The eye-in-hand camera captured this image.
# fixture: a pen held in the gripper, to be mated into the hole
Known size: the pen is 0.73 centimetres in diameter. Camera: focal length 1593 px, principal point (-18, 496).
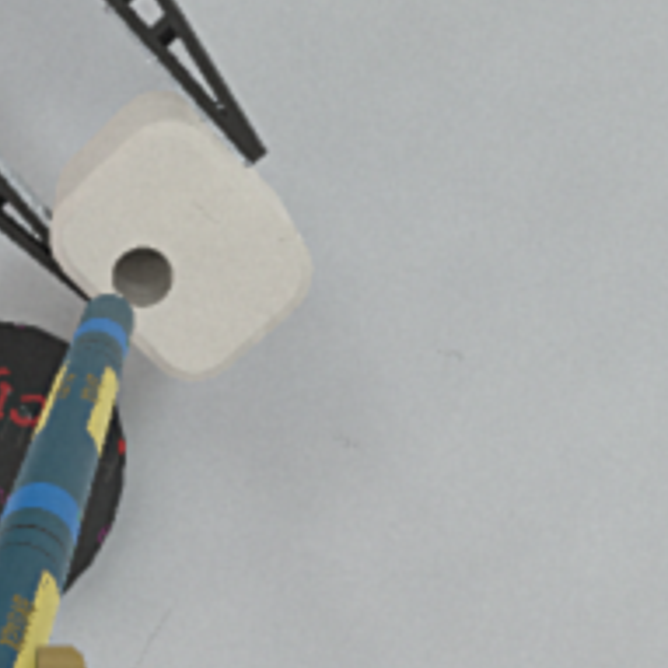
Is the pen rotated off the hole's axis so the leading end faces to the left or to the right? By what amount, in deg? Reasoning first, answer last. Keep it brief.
Leading end at (117, 293)
50 mm back along its center line: (83, 396)
If it were straight, that would be at (120, 396)
The difference has a component of 37.6 px to the left
At about 8.52 px/mm, that's 37.6 / 8.52 = 4.4 mm
Its rear end leans asin(4.4 / 50) = 5° that way, so its leading end points to the right
So: Right, 5 degrees
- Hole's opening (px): (142, 277)
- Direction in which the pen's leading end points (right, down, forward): [0.16, -0.36, 0.92]
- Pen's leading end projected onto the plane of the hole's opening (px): (116, 277)
